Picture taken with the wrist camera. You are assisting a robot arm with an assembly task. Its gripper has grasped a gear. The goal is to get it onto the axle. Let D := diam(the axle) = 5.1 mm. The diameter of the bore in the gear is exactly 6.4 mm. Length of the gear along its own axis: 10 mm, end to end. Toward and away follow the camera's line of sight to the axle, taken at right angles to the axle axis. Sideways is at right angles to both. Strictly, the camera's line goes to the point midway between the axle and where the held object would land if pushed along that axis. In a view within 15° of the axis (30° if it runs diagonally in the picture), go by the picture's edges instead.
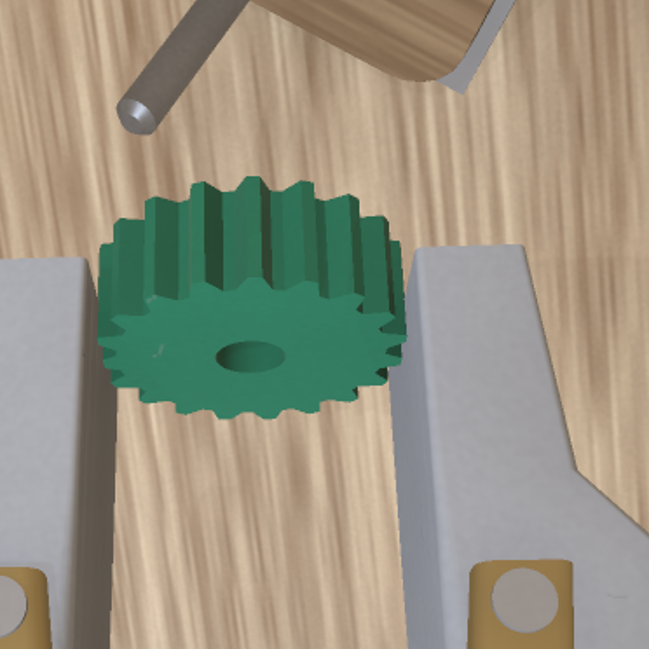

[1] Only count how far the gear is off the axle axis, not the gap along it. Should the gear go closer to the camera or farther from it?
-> Farther
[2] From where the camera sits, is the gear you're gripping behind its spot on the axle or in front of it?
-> In front
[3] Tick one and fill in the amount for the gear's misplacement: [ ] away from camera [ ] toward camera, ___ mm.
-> Toward camera, 19.0 mm
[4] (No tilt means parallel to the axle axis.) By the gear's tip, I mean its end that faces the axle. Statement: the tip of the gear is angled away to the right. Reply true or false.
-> false
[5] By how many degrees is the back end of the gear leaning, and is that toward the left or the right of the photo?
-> 28°, toward the right.
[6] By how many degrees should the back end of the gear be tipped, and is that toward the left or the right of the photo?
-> 28°, toward the left.
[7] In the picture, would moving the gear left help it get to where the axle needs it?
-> Yes
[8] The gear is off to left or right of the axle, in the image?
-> Right
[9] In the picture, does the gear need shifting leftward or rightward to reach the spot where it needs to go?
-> It needs shifting leftward.
